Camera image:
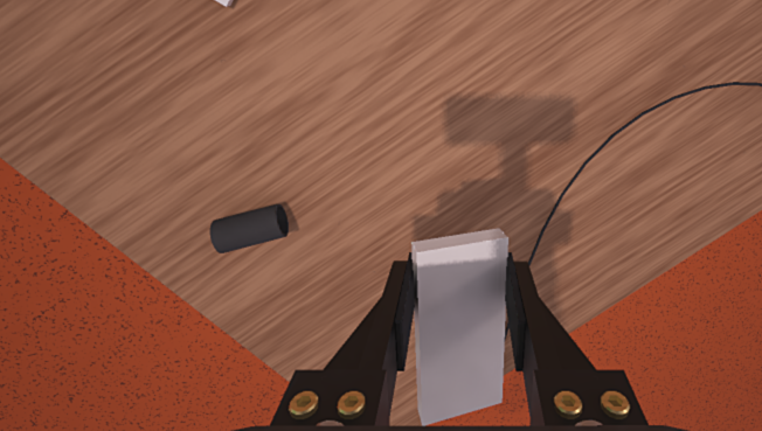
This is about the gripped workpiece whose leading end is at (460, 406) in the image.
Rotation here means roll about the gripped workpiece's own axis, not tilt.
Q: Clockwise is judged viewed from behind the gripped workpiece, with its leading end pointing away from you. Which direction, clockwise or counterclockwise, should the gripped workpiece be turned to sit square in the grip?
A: clockwise
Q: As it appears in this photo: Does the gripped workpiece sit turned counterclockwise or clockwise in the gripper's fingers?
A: counterclockwise
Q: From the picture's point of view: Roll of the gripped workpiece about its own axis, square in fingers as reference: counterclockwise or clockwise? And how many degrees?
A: 18° counterclockwise
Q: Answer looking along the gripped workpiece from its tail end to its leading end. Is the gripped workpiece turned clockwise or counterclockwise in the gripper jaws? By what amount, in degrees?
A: 18° counterclockwise
